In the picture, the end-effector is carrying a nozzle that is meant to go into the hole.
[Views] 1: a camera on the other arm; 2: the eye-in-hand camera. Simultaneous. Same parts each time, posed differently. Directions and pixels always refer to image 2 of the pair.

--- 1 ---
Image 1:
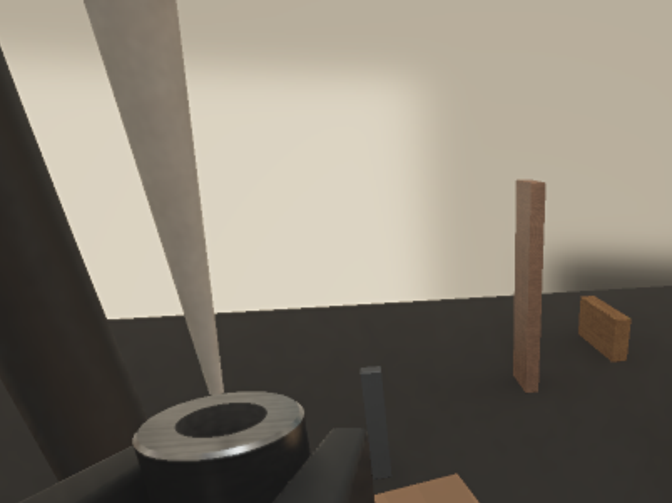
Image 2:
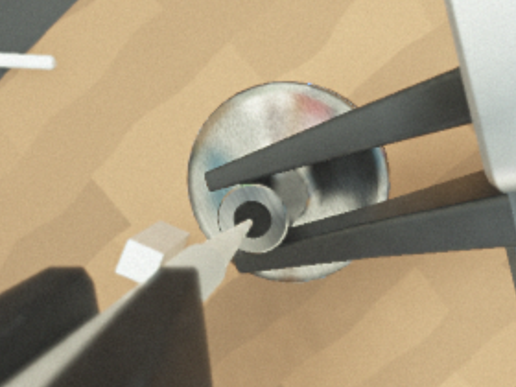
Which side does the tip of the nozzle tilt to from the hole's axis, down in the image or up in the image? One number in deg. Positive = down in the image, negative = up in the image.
0

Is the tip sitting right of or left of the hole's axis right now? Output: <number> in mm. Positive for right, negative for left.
0.0

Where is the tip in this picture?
(249, 222)

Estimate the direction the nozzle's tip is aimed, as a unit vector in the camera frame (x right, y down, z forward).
[0.00, -0.22, 0.97]

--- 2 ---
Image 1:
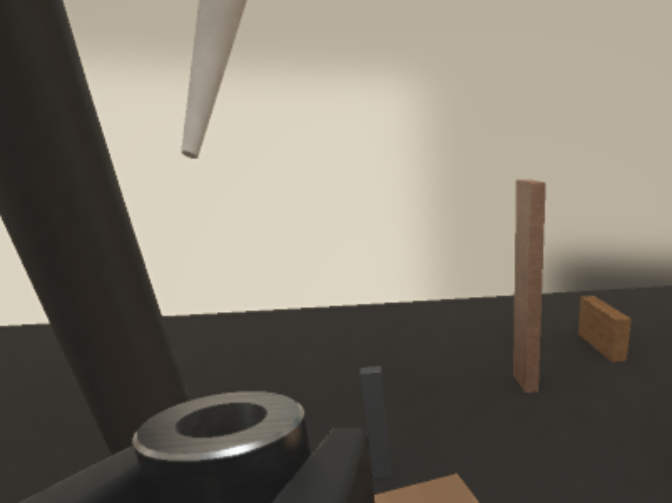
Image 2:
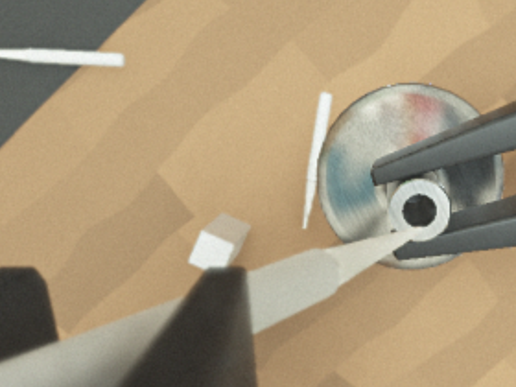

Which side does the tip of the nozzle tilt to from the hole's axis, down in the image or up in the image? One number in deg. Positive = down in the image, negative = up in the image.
1

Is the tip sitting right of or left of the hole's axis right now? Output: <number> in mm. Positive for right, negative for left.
-1.4

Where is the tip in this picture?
(419, 229)

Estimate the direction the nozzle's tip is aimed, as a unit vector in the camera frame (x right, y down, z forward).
[0.49, -0.20, 0.85]

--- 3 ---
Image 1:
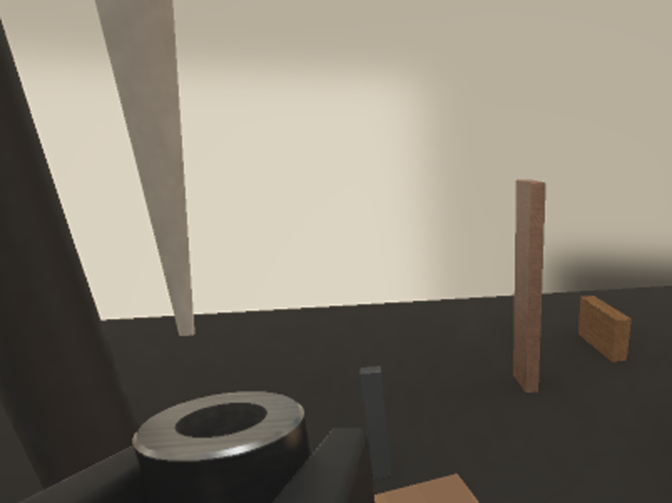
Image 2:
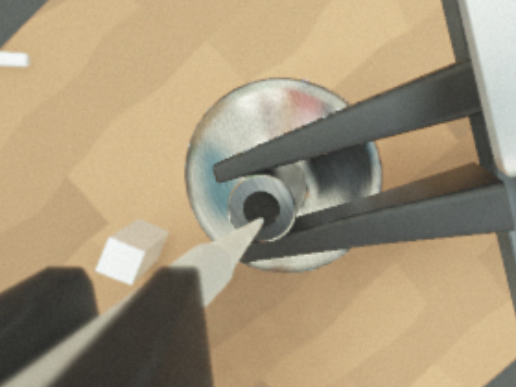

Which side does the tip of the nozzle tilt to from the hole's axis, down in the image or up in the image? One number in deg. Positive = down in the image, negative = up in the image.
0

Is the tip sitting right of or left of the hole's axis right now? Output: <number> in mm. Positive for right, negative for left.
1.0

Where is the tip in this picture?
(260, 221)

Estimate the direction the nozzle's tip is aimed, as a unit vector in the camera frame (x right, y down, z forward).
[0.03, -0.23, 0.97]
